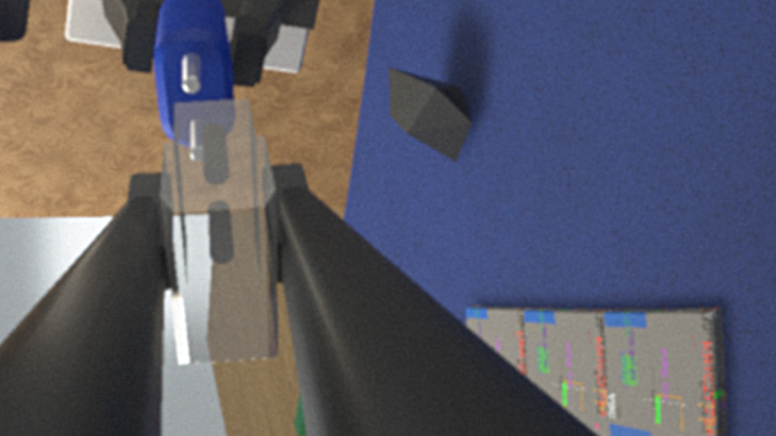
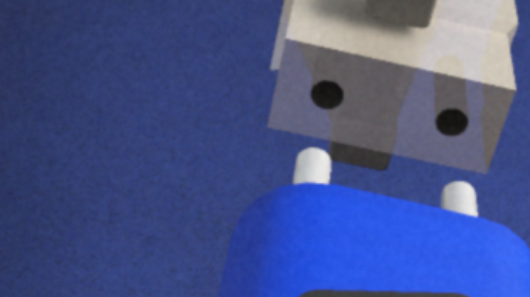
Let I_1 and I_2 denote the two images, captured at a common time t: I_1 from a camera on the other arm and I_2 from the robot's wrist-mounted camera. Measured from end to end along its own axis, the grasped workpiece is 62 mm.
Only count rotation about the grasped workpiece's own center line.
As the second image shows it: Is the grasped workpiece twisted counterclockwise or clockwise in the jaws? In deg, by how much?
Clockwise, 14 degrees
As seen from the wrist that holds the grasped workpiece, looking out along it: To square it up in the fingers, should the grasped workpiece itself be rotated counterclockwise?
Yes
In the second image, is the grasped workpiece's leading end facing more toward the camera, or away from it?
Away
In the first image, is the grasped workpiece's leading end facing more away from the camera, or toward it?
Toward
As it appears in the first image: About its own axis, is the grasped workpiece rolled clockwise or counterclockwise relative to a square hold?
Counterclockwise
